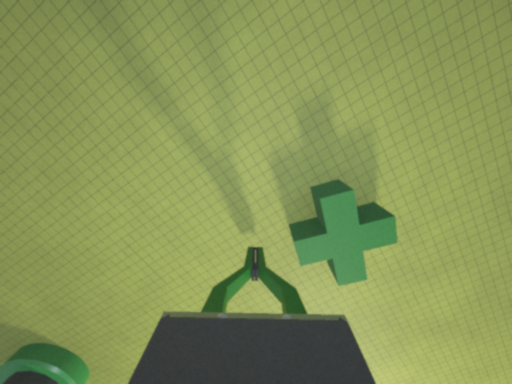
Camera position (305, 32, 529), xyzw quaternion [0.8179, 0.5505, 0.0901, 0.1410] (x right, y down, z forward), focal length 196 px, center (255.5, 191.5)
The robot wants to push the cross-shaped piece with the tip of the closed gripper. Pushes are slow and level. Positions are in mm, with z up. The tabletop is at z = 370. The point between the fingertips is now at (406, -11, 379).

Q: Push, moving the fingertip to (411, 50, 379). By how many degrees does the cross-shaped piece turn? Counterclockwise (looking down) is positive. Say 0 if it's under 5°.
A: 0

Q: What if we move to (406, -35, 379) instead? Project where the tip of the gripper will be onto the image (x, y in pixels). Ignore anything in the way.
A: (230, 260)
